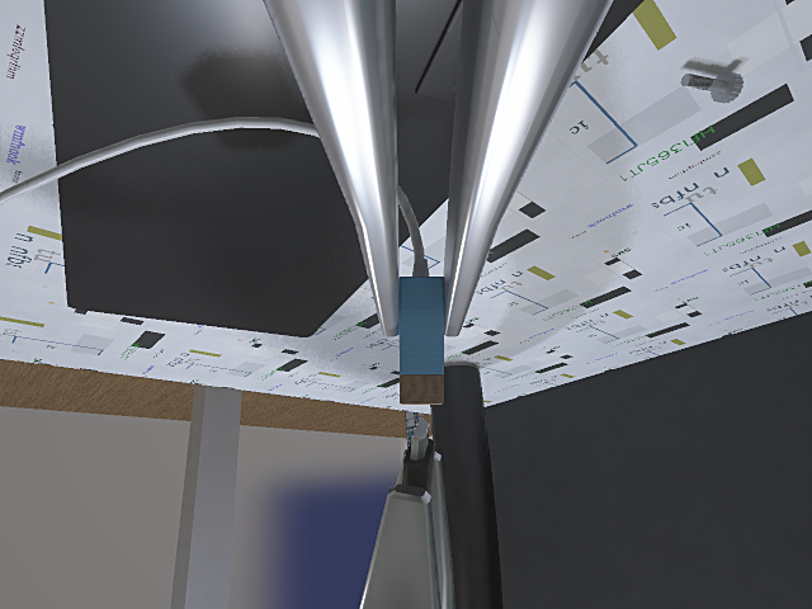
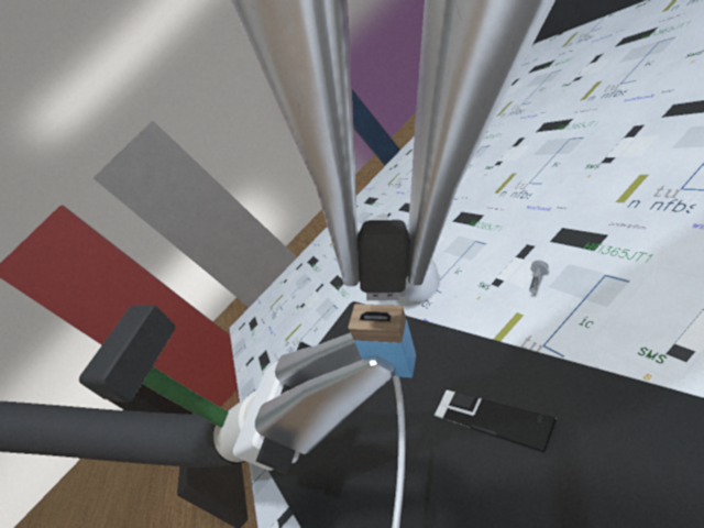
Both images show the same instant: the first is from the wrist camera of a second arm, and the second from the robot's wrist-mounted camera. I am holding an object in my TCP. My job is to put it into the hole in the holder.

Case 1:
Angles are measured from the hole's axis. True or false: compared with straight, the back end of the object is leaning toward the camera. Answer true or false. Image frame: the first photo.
false
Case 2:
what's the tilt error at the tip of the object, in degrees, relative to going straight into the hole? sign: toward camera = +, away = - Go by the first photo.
+13°
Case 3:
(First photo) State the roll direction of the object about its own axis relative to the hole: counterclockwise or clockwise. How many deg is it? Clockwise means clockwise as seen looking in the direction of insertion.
counterclockwise, 12°
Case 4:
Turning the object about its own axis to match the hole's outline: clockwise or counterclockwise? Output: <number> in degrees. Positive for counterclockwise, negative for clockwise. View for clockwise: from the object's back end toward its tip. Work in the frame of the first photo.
-12
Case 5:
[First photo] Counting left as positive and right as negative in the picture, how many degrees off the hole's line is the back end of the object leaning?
4°
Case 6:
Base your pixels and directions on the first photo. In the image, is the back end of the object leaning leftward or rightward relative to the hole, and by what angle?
Leftward, 4°
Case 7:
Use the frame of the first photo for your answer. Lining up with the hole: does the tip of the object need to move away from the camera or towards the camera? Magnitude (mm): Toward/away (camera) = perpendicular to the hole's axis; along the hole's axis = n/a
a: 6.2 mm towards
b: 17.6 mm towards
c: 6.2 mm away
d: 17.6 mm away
a
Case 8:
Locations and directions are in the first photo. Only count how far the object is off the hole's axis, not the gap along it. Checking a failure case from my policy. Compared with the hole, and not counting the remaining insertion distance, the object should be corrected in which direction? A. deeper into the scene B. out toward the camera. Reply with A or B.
B
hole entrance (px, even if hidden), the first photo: (420, 395)
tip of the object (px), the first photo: (421, 429)
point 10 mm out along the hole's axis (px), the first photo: (420, 423)
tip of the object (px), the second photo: (382, 296)
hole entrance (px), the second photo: (375, 316)
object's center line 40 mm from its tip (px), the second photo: (383, 234)
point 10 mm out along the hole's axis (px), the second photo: (370, 303)
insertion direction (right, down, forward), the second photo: [0.25, 0.69, 0.68]
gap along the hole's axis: 14.1 mm
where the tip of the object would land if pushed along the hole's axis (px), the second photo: (388, 315)
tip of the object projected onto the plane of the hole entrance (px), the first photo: (421, 391)
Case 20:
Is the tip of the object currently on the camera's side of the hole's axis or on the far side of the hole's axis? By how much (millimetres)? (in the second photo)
camera's side, 2.2 mm
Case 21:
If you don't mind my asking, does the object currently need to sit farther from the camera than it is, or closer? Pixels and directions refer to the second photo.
farther
